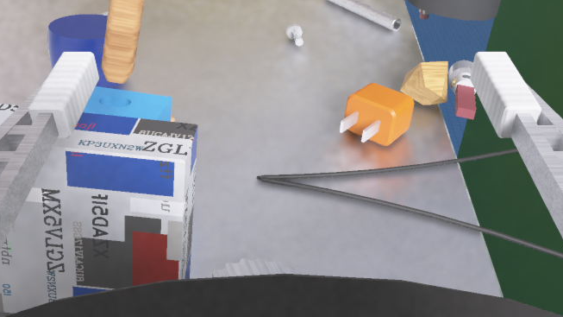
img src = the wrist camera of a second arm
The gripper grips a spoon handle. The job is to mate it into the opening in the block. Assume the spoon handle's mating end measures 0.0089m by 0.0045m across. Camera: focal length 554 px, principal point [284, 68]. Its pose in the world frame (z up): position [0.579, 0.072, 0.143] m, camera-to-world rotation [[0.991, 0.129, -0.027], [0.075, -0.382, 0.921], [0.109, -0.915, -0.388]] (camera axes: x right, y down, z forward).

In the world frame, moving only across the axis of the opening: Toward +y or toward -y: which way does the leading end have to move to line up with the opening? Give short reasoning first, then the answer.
Move to the right ≈ -0.3 mm, along [0.94, 0.35, 0.00]
Move away from the viewer ≈ 57.7 mm, along [-0.35, 0.94, 0.00]
y: -0.3 × 0.35 + 57.7 × 0.94 = 54.1 mm
Answer: +y

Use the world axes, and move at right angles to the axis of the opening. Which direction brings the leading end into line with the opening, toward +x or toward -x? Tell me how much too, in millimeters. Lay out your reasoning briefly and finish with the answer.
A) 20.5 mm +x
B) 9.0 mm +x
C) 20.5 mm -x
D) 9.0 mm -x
Move to the right ≈ -0.3 mm, along [0.94, 0.35, 0.00]
Move away from the viewer ≈ 57.7 mm, along [-0.35, 0.94, 0.00]
x: -0.3 × 0.94 + 57.7 × -0.35 = -20.5 mm
Answer: C

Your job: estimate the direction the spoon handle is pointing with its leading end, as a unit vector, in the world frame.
[-0.14, 0.02, -0.99]

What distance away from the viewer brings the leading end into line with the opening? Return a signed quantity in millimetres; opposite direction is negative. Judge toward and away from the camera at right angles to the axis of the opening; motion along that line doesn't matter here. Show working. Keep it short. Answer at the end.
Leading end at [115, 80], opening at [115, 101]
Gap along the axis ≈ 36.2 mm
Pushed straight in, it lands at [116, 185]
Its miss has a component of 82.9 px toward the viewer
Scale that way ≈ 1.44 px/mm
Offset = 82.9 / 1.44 = 57.6 mm
Answer: 57.6

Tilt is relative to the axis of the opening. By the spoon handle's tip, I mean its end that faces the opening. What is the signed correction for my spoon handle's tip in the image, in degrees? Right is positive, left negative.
7°

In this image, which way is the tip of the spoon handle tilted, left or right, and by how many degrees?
Left, 7 degrees

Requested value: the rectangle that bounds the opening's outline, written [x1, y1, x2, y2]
[99, 96, 130, 106]

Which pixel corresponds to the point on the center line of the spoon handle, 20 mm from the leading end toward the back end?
[124, 16]

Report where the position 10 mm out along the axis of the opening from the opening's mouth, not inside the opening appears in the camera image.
[114, 78]

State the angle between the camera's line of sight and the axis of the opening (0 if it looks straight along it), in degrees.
63°

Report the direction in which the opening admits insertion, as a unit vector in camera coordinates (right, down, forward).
[-0.11, 0.92, 0.39]

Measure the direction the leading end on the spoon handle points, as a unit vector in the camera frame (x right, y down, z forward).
[-0.25, 0.88, 0.40]

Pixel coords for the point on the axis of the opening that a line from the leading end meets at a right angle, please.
[114, 15]

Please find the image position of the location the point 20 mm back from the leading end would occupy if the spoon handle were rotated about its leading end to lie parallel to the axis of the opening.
[115, 13]

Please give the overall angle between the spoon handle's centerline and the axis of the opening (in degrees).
8°
